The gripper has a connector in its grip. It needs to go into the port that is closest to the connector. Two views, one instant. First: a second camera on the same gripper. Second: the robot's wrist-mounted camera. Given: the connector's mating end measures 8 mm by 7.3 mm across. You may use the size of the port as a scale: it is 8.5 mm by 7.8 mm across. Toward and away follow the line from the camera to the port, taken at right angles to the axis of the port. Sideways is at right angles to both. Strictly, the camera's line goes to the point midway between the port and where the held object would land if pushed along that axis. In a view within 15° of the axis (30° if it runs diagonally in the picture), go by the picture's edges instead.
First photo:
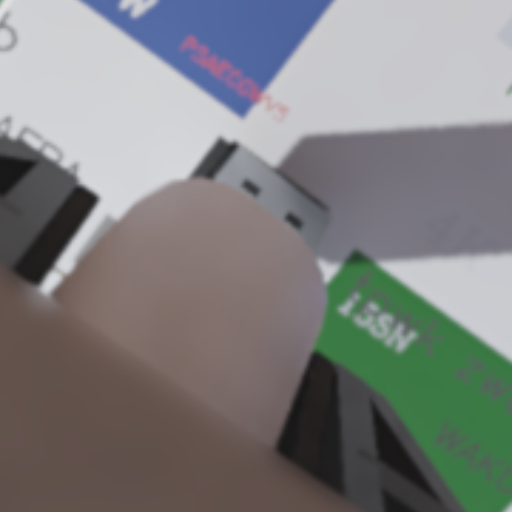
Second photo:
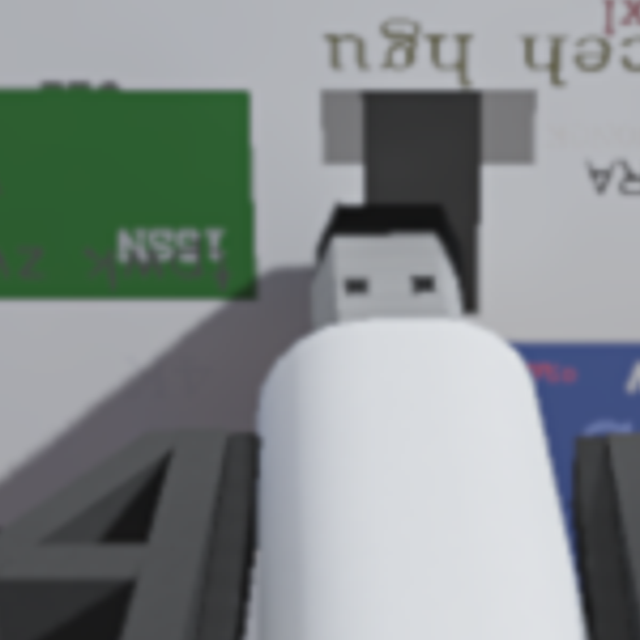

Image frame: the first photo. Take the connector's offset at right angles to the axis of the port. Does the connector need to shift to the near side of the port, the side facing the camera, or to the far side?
far
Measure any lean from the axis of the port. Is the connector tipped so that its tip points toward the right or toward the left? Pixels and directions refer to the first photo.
Its tip points toward the right.
